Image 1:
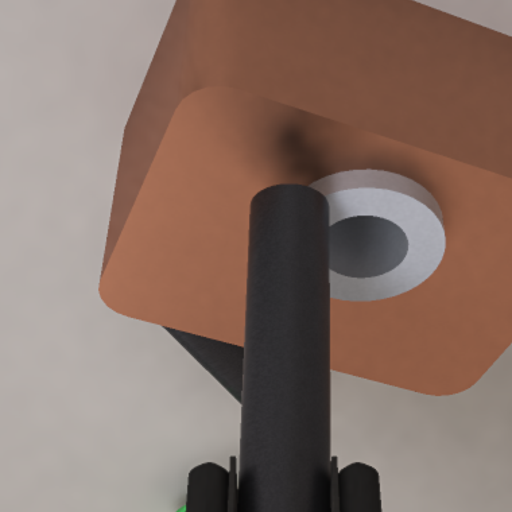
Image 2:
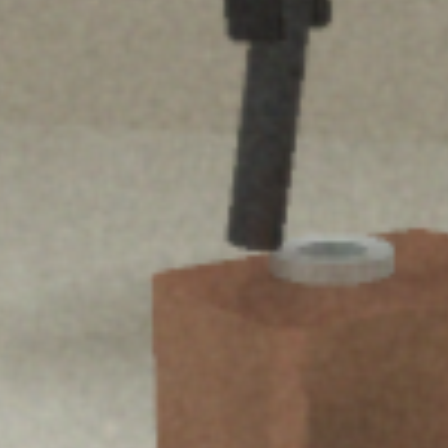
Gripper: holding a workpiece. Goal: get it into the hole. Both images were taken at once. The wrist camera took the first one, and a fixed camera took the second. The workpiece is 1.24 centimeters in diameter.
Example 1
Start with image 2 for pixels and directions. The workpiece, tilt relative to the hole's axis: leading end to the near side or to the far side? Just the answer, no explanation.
far side
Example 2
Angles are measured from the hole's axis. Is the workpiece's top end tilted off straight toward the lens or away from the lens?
Toward the lens, 6 degrees.
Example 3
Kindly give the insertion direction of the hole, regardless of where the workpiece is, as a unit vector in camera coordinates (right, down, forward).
[0.01, 0.91, 0.41]
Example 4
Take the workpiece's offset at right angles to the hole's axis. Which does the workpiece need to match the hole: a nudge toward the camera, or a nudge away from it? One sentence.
It needs a nudge away from the camera.
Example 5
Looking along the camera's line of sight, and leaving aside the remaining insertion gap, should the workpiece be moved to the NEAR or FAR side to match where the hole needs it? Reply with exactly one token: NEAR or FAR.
FAR
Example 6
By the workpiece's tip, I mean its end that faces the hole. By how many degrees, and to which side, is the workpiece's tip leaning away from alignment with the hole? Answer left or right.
7 degrees, left
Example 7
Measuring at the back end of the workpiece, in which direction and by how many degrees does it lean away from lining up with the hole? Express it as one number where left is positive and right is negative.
-7°
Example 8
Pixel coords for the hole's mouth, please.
(332, 249)
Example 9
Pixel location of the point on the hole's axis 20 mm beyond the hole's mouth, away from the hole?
(331, 157)
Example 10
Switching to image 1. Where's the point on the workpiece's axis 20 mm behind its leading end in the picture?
(287, 317)
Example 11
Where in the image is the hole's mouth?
(363, 247)
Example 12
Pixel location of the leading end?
(289, 207)
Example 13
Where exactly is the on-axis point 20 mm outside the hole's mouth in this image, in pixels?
(368, 341)
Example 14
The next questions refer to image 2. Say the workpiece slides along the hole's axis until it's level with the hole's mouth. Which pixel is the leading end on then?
(254, 254)
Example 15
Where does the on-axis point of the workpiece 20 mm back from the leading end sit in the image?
(265, 151)
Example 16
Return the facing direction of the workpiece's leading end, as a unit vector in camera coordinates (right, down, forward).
[-0.12, 0.86, 0.49]
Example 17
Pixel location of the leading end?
(254, 241)
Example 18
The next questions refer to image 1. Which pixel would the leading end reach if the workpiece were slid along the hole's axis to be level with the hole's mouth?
(289, 195)
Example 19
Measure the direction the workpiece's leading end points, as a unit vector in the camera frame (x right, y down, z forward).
[0.02, -0.83, 0.56]
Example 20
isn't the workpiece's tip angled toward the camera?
yes
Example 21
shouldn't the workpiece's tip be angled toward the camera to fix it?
no
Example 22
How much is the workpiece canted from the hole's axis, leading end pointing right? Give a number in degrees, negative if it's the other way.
1
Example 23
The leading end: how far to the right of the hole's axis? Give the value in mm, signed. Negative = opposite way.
-11.7
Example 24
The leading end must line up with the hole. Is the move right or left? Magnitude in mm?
right, 11.7 mm
